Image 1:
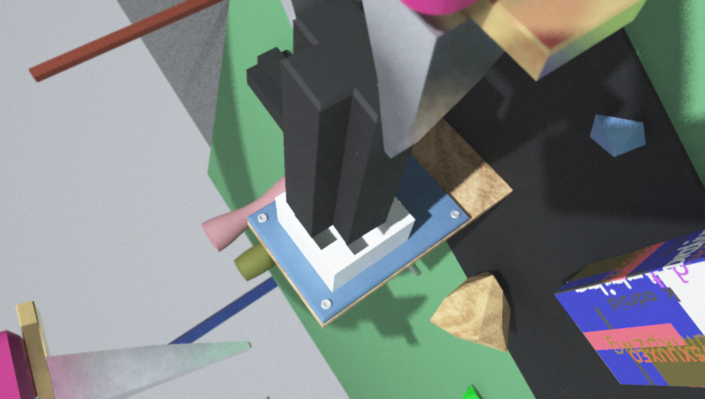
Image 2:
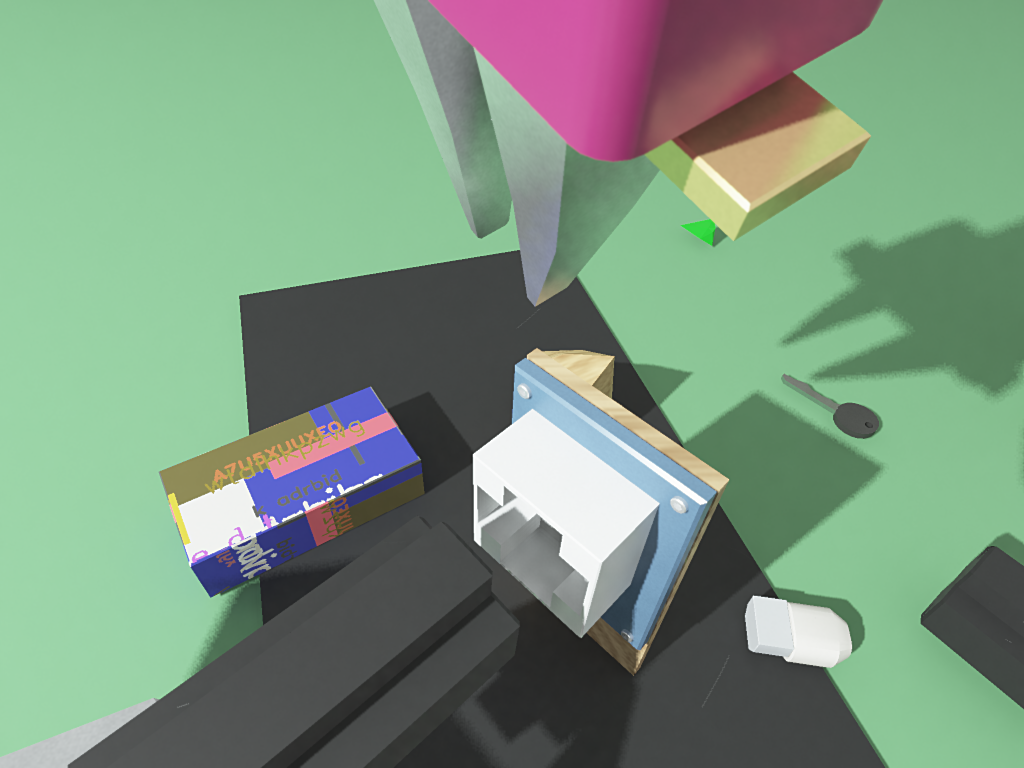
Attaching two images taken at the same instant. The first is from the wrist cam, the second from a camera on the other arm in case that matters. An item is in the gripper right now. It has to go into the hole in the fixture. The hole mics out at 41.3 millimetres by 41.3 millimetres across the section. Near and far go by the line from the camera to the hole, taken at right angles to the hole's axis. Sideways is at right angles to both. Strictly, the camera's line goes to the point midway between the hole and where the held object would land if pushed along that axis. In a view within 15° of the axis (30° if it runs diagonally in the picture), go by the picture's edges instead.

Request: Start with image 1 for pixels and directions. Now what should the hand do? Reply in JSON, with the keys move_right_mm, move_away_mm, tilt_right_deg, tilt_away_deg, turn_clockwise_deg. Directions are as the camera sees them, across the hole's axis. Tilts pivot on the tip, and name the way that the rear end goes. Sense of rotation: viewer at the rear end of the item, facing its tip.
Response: {"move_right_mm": 3.2, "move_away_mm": 6.0, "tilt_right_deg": -2, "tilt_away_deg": 2, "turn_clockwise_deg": -2}
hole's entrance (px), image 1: (345, 208)
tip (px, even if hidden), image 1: (338, 197)
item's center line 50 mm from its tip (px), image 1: (349, 131)
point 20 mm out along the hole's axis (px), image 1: (347, 186)
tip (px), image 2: (468, 581)
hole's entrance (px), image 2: (528, 549)
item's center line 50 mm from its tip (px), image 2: (296, 721)
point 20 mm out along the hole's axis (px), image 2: (476, 597)
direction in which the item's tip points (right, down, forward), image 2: [0.73, -0.47, 0.49]
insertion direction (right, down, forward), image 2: [0.70, -0.50, 0.51]
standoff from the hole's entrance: 20.5 mm
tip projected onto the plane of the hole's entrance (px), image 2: (523, 532)
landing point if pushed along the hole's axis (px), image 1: (336, 219)

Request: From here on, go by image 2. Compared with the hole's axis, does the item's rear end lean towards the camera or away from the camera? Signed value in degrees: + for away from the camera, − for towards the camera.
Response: +1
